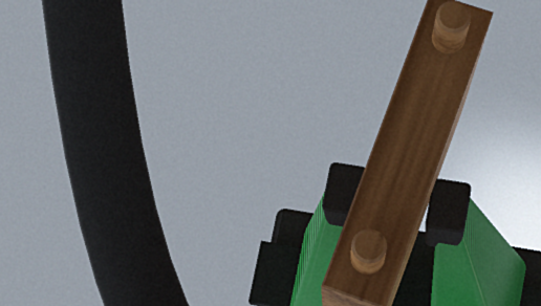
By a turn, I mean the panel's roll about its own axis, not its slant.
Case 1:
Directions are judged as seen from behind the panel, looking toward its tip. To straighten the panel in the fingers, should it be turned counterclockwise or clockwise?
Clockwise
